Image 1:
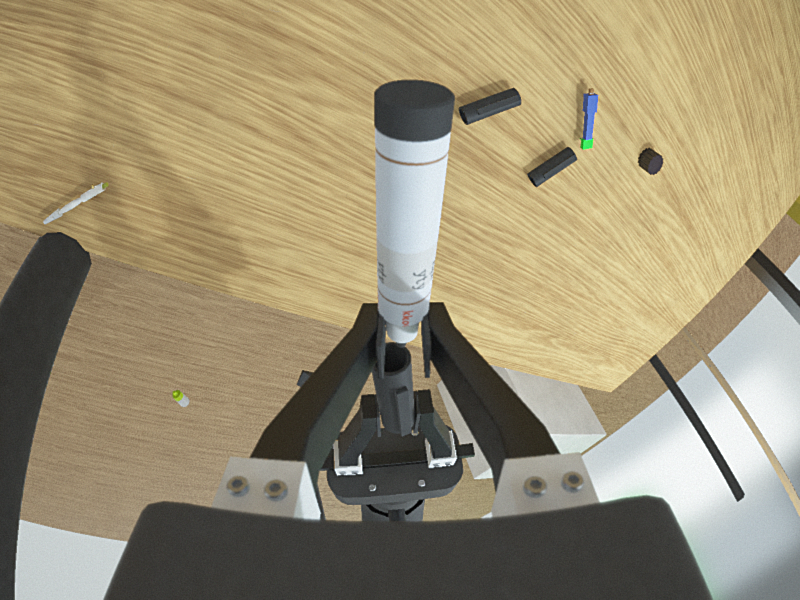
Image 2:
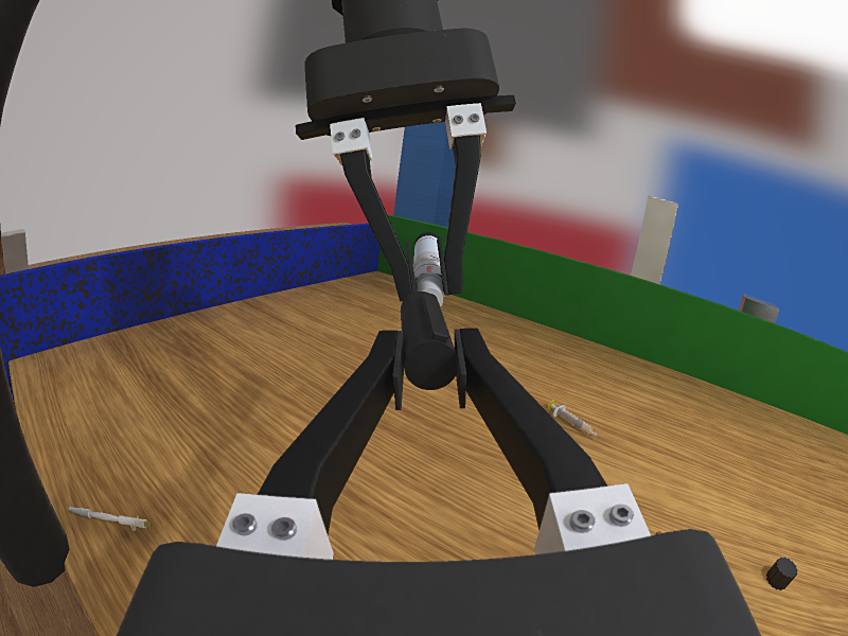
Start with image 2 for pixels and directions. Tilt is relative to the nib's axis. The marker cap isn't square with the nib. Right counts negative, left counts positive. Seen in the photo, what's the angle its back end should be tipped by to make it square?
4°

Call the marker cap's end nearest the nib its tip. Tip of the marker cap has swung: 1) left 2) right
1

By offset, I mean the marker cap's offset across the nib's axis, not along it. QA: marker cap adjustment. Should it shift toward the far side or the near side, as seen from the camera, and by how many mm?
Far side, 2.5 mm

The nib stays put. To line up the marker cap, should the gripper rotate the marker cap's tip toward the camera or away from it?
Rotate the tip 6° toward the camera.

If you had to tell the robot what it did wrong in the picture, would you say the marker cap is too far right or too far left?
I'd say it's too far left.

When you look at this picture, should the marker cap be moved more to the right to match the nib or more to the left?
right
